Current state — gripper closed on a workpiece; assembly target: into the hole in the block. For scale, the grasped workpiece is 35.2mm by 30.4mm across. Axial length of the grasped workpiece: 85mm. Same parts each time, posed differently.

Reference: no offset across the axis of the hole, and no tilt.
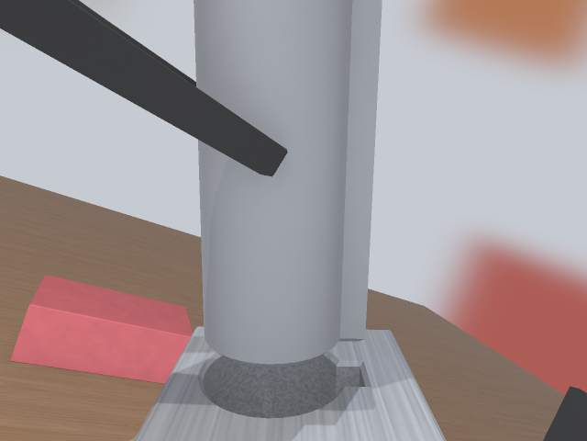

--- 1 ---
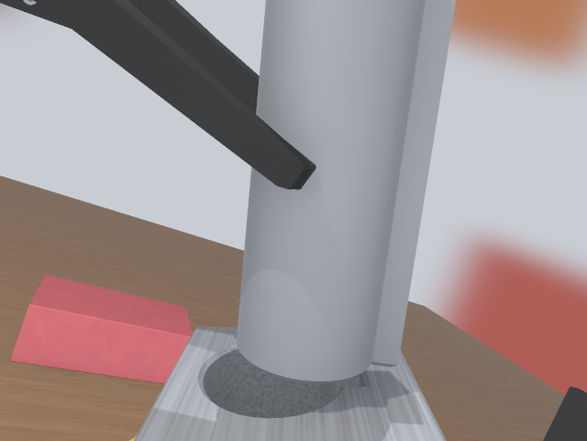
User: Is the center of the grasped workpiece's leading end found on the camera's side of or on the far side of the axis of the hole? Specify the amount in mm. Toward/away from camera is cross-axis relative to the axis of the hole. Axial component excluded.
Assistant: Camera's side, 1 mm
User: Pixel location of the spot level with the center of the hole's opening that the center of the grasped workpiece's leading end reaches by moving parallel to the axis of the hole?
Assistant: (303, 374)
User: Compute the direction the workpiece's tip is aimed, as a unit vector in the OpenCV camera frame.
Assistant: [-0.10, 0.98, 0.17]
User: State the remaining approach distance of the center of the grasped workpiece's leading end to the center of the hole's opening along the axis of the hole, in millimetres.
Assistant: 6 mm

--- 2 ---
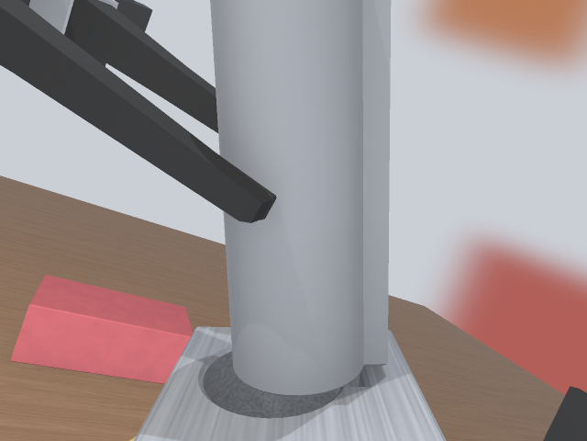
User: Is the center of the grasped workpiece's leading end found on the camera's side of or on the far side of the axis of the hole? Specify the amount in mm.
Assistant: Far side, 2 mm
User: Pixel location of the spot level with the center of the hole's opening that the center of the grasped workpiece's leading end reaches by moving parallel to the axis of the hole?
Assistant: (298, 366)
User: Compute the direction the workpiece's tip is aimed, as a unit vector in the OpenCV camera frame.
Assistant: [0.03, 0.98, 0.18]
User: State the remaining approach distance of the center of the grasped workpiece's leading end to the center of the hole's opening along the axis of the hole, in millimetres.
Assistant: 1 mm
